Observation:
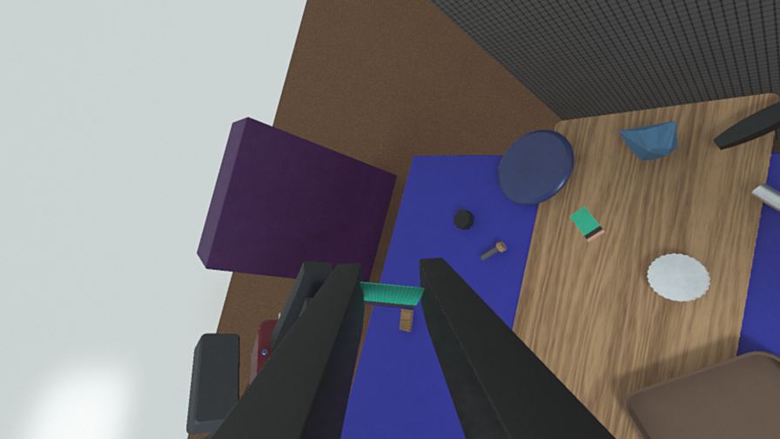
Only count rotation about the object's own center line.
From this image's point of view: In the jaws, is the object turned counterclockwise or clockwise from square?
clockwise
